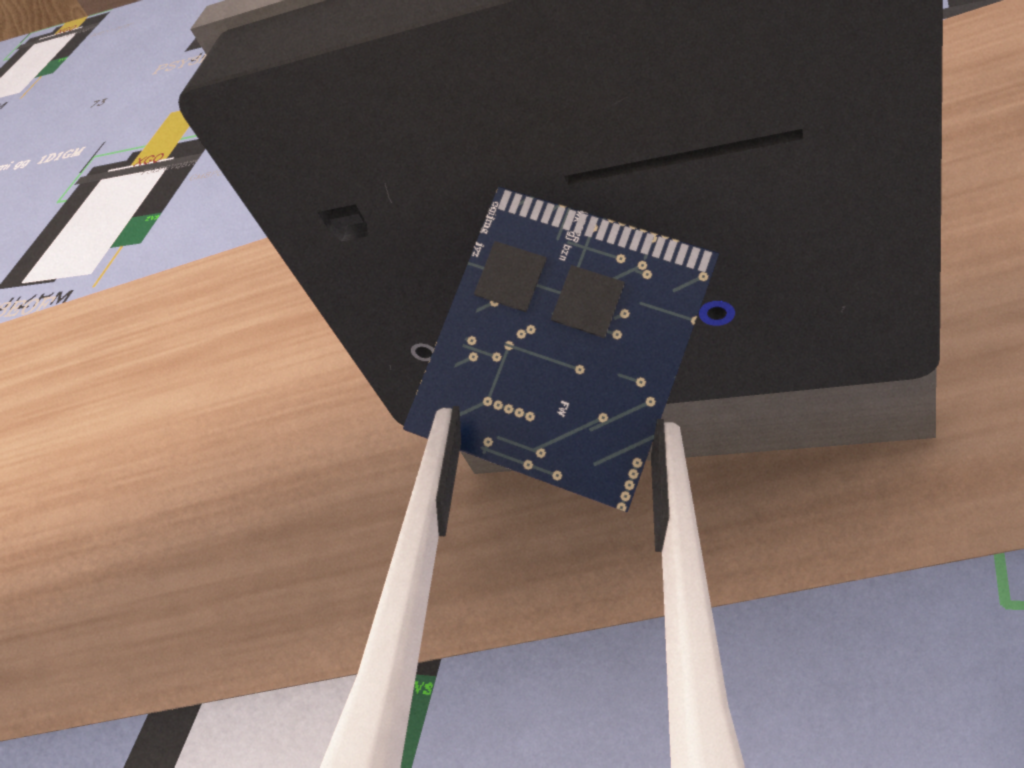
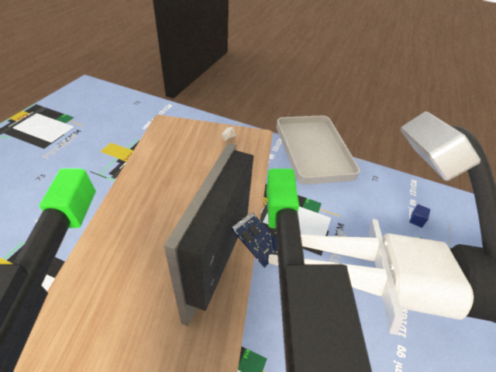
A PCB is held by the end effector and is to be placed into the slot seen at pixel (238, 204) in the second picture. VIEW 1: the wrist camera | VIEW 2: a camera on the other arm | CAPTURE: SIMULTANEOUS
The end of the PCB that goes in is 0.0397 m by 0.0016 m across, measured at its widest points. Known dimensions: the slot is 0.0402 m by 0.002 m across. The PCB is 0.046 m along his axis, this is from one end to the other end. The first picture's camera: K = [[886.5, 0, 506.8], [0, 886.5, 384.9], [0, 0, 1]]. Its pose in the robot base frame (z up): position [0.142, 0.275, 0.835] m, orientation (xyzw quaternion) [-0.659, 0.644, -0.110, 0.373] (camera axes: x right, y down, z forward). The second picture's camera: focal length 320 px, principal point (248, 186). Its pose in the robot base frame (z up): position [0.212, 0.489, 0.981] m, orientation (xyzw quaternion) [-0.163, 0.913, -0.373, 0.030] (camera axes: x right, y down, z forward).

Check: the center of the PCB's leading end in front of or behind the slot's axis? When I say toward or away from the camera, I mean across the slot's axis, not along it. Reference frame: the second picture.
In front
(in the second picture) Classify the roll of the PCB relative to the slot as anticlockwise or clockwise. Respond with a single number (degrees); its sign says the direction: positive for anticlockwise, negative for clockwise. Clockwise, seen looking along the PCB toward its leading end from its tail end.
-19
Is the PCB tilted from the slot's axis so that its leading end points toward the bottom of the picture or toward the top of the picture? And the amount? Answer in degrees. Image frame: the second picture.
32° up
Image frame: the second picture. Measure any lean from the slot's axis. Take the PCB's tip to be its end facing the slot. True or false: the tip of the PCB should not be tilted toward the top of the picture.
True
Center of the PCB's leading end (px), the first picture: (606, 220)
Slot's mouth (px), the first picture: (678, 158)
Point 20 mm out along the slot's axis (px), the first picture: (675, 236)
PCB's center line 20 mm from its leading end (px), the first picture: (566, 326)
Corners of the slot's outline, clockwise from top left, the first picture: (564, 176), (802, 128), (803, 139), (567, 185)
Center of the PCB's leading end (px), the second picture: (242, 219)
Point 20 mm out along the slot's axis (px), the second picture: (258, 210)
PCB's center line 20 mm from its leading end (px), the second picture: (256, 235)
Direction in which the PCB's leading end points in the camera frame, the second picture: [-0.65, -0.74, 0.14]
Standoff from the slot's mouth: 8.4 mm
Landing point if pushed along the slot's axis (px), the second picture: (233, 217)
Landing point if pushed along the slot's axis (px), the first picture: (609, 189)
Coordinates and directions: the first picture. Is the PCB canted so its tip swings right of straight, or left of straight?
Right
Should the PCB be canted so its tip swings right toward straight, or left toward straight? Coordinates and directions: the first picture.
Left
